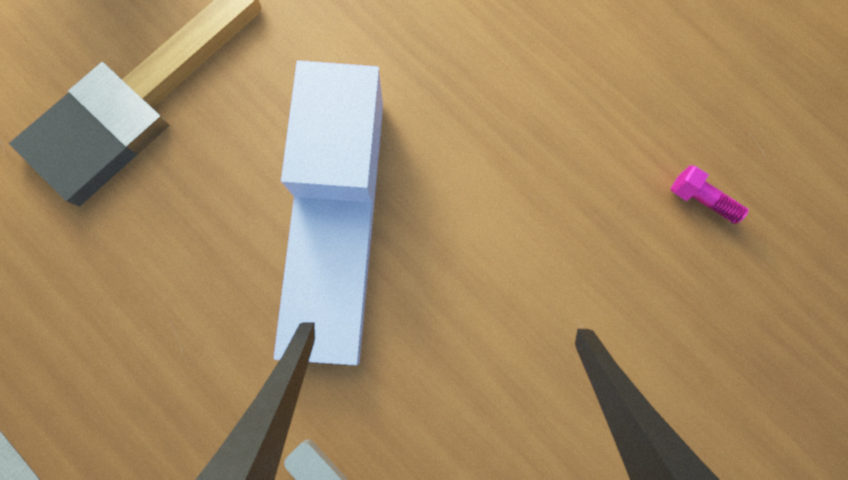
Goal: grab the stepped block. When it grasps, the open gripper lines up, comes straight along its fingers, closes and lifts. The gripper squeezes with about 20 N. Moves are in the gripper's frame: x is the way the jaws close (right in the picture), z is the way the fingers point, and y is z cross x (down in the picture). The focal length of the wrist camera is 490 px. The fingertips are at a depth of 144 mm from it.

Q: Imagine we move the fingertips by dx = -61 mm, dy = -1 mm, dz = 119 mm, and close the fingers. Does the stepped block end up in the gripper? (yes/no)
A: no
